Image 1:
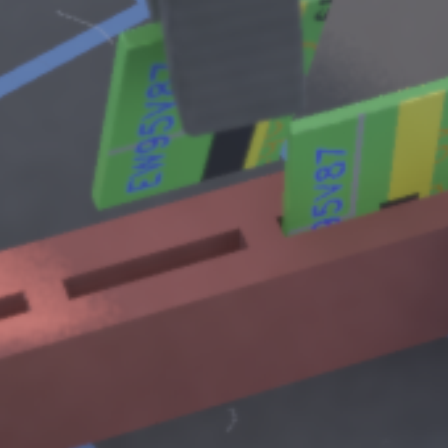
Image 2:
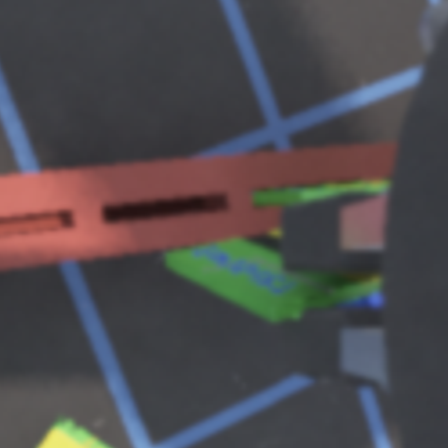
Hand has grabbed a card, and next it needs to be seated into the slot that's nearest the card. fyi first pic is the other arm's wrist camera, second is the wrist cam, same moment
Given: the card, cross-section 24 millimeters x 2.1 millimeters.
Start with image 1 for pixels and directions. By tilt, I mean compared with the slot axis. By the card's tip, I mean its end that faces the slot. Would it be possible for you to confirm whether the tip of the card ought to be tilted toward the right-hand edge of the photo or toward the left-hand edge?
It ought to be tilted toward the right-hand edge.
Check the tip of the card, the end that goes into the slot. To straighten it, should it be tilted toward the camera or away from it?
Toward the camera
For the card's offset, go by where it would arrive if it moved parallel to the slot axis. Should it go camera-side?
No.
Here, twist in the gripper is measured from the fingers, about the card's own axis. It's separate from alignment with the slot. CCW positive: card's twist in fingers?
+12°
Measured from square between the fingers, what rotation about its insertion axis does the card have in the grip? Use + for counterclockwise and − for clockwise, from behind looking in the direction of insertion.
12°
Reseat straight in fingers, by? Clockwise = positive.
+12°
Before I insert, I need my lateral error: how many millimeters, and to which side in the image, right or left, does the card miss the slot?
4 mm, right
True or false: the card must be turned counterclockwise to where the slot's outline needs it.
False
